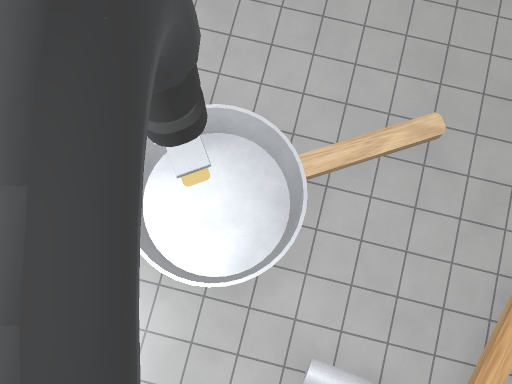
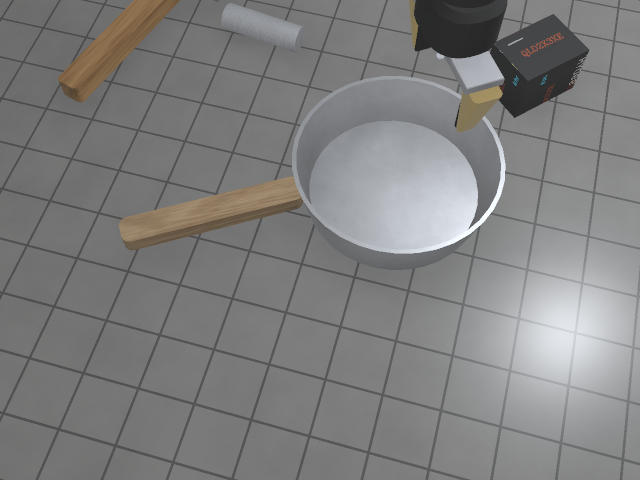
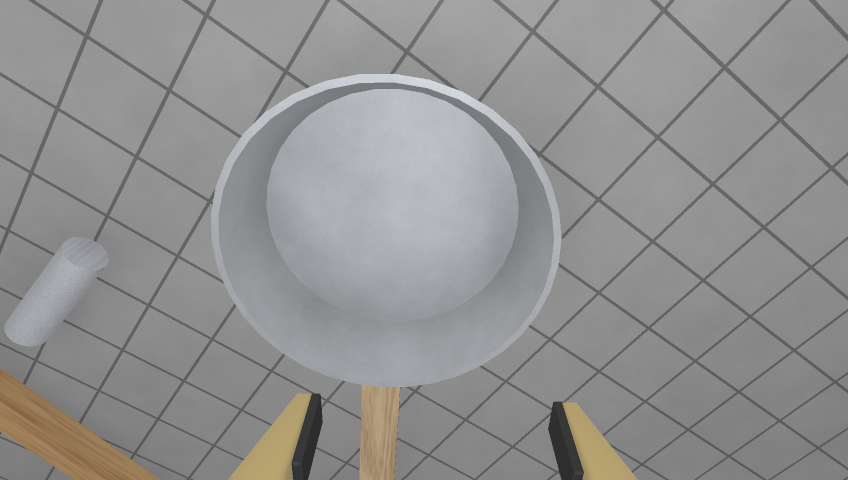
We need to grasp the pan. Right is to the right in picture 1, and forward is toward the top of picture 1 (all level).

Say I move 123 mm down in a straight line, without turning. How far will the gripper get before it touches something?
All the way
